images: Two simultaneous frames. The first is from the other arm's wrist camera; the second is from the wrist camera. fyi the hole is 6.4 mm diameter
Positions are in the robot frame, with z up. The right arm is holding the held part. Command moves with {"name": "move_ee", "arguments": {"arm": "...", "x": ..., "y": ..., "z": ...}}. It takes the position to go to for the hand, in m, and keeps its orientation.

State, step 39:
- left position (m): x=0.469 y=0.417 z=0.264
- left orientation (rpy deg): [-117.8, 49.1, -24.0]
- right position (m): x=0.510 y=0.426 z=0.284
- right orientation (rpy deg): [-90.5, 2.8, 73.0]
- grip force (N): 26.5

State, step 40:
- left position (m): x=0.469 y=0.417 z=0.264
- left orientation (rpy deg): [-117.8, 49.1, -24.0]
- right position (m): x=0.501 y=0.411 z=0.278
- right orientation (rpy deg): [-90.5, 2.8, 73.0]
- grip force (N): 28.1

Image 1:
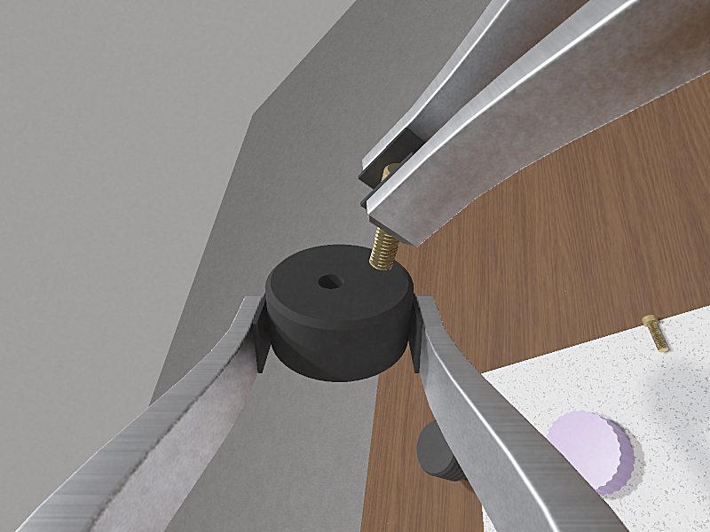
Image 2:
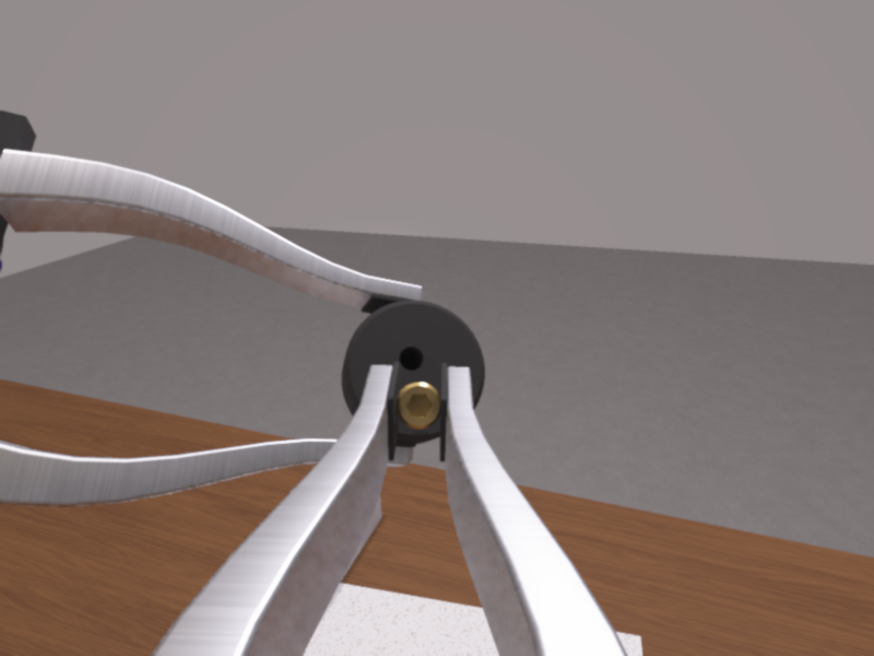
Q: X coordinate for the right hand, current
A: 0.501 m
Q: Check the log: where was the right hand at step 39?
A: x=0.510 y=0.426 z=0.284
